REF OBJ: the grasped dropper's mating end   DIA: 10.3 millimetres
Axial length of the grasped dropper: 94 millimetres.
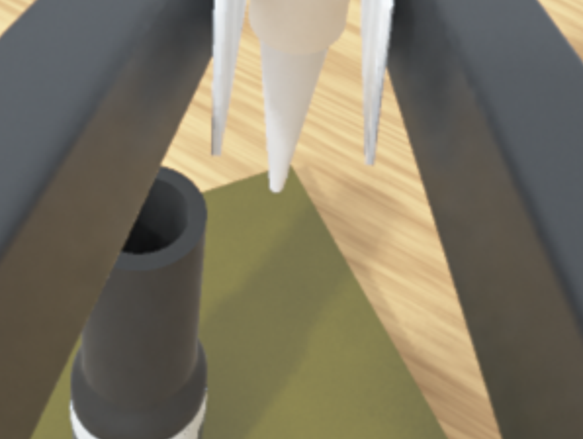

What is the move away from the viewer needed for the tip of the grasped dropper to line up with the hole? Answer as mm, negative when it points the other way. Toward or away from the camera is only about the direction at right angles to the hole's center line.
2

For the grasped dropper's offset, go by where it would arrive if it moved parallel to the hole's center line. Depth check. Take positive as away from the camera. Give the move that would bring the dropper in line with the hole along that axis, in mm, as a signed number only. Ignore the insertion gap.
+2

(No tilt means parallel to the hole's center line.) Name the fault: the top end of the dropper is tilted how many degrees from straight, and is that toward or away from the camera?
7 degrees toward the camera

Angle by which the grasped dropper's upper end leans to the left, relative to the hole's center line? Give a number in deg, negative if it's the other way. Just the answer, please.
1
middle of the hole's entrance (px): (142, 214)
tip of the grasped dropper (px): (276, 186)
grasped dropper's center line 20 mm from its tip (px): (285, 115)
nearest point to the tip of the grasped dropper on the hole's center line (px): (142, 167)
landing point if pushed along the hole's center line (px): (270, 232)
